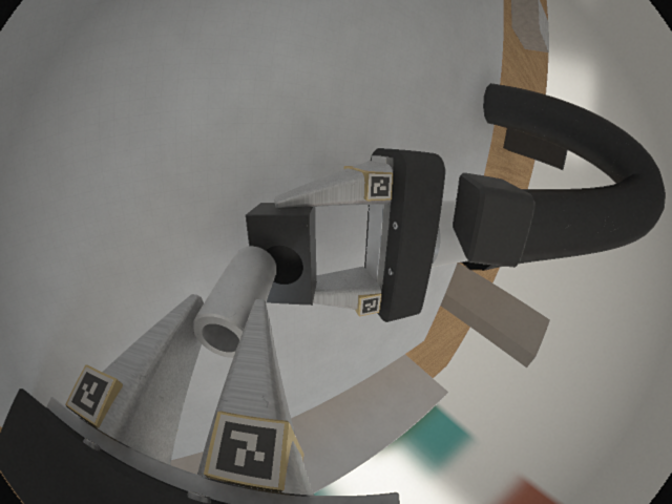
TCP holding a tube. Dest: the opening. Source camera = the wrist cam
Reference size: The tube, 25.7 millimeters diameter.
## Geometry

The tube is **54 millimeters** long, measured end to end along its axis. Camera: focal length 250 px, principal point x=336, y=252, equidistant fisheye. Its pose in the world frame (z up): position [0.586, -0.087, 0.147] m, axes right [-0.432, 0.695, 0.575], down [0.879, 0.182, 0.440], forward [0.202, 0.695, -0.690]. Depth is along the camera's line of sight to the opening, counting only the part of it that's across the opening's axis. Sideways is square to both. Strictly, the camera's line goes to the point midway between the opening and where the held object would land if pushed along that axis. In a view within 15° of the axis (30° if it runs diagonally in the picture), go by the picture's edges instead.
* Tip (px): x=254, y=266
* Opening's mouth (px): x=281, y=265
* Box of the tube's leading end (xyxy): [232, 246, 276, 285]
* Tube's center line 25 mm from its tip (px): x=240, y=294
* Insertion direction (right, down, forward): [0.03, -0.41, 0.91]
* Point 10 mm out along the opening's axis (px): x=277, y=274
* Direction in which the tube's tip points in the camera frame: [-0.01, -0.48, 0.88]
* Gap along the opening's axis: 10 mm
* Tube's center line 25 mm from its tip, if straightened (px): x=238, y=291
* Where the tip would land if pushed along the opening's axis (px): x=259, y=259

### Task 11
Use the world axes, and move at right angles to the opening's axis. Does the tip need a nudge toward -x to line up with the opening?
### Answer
Yes

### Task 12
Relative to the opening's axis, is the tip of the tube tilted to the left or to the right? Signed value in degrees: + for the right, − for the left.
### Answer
-4.0

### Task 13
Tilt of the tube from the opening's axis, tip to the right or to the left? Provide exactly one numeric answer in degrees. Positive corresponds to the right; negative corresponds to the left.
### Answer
-4.0

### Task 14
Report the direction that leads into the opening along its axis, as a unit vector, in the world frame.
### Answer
[-0.19, 0.58, -0.79]

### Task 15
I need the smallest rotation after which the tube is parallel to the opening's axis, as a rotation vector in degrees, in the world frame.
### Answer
[4, -2, -2]

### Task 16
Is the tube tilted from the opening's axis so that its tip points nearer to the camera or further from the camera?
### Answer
Nearer
